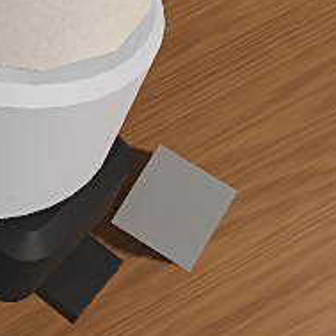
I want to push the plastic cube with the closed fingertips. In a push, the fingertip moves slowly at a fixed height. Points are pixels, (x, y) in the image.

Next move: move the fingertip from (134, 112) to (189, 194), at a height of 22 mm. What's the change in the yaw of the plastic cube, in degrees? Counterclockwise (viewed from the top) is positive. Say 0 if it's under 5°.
-39
